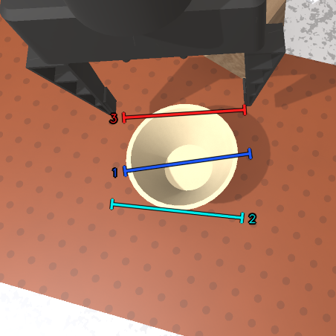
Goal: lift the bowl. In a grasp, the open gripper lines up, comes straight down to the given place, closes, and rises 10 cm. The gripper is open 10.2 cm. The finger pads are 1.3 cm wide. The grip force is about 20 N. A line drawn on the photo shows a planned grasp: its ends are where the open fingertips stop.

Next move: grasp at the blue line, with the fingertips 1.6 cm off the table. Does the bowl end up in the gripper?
Yes.
